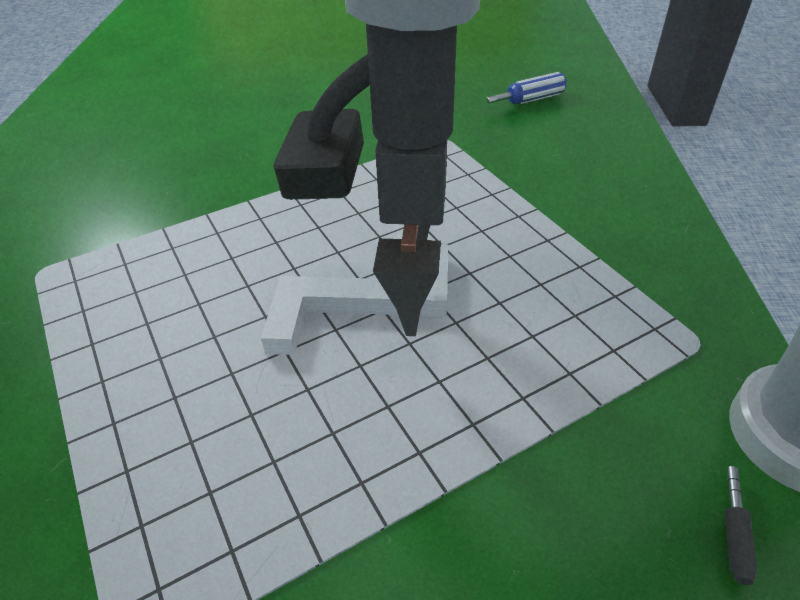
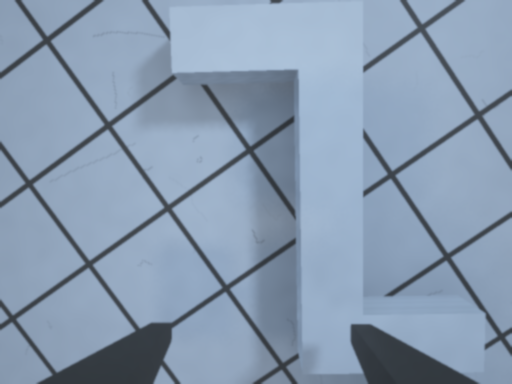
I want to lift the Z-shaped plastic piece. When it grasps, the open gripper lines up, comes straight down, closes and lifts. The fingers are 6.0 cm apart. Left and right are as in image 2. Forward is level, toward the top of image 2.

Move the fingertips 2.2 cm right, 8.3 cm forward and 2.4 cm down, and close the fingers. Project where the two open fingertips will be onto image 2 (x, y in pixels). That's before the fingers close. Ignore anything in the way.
(240, 96) and (394, 95)

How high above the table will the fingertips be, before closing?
0.7 cm

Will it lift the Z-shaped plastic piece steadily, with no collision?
Yes.

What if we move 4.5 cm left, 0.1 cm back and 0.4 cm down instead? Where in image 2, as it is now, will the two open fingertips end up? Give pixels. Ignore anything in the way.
(49, 326) and (219, 327)

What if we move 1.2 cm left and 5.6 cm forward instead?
(131, 162) and (315, 162)

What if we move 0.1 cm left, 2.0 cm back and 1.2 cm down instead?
(178, 365) and (337, 366)

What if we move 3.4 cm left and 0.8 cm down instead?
(85, 319) and (250, 320)

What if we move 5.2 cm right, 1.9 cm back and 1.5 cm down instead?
(316, 359) and (474, 360)
